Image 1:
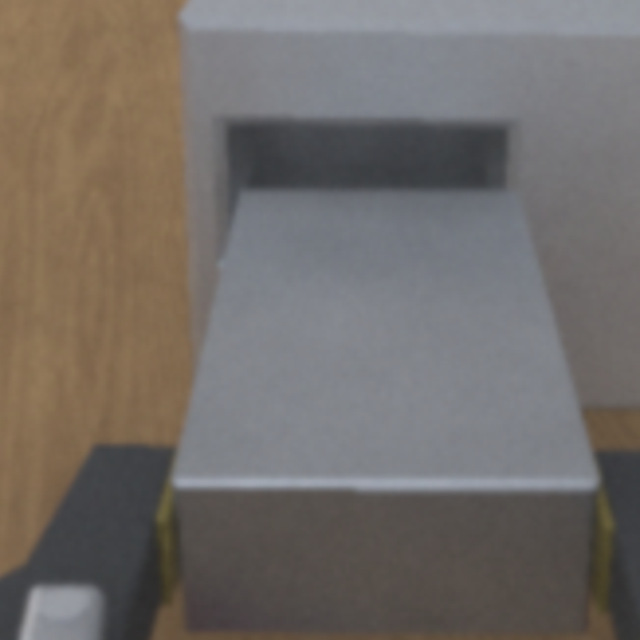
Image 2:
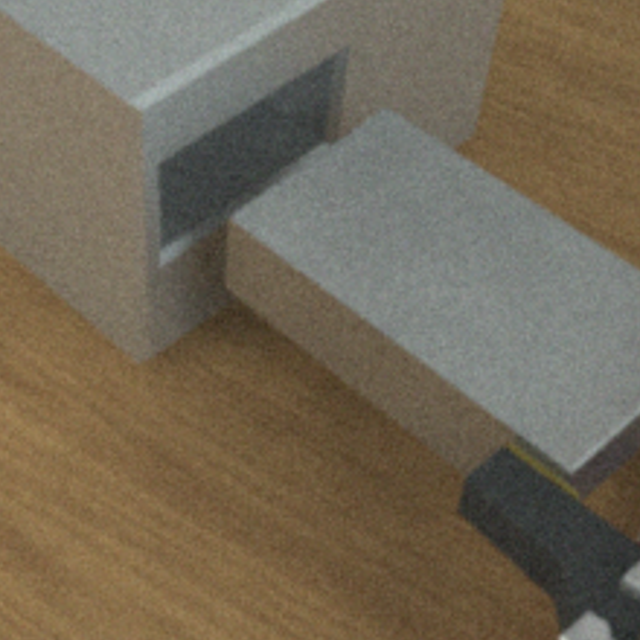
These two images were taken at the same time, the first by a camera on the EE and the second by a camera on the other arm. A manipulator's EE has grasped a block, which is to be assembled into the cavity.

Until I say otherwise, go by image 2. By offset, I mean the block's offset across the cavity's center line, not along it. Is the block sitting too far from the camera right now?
Yes
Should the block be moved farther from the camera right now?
No
